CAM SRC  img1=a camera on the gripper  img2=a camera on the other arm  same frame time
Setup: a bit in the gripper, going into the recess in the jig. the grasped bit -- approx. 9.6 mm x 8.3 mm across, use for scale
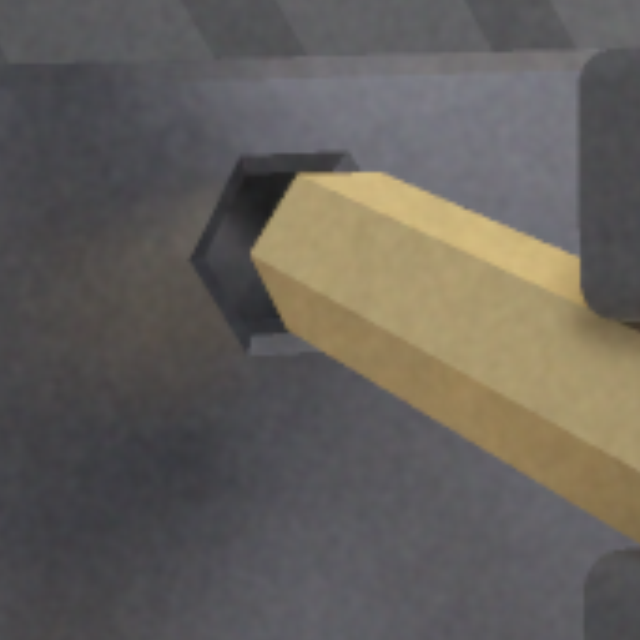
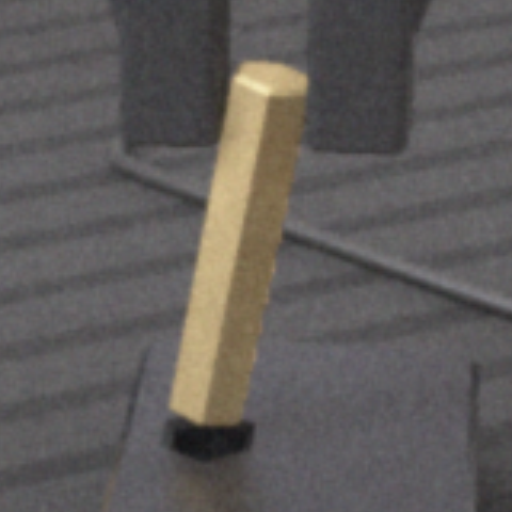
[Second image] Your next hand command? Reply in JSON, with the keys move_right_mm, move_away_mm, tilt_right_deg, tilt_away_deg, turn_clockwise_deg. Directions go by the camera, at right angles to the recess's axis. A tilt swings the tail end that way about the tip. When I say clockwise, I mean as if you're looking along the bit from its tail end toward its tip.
{"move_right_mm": 0.2, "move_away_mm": -0.7, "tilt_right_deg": -11, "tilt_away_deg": -2, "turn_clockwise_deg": -2}
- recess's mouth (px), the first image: (299, 252)
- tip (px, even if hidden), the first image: (329, 248)
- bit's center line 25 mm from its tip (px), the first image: (566, 370)
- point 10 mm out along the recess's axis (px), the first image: (368, 259)
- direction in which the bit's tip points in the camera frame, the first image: [-0.46, -0.17, 0.87]
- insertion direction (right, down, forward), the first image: [-0.40, 0.01, 0.92]
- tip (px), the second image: (206, 410)
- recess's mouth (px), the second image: (208, 435)
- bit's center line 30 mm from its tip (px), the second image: (256, 165)
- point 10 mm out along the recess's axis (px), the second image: (207, 358)
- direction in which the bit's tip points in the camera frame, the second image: [-0.17, 0.78, 0.60]
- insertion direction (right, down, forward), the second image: [0.02, 0.77, 0.64]
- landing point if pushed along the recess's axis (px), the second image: (206, 431)
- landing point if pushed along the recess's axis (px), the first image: (311, 247)
